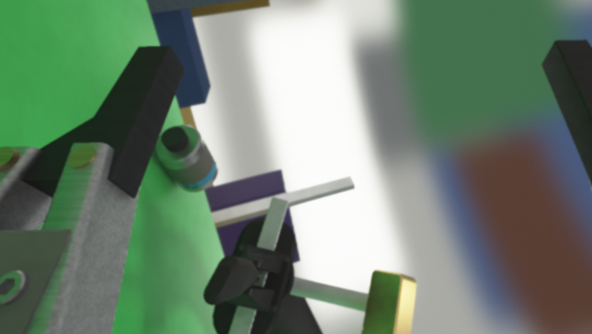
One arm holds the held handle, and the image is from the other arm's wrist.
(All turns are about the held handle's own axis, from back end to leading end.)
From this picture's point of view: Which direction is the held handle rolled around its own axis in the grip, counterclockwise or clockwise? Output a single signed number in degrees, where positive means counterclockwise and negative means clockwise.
-10
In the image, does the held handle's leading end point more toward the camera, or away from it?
Toward
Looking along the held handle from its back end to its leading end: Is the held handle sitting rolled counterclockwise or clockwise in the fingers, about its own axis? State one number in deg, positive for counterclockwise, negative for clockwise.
10
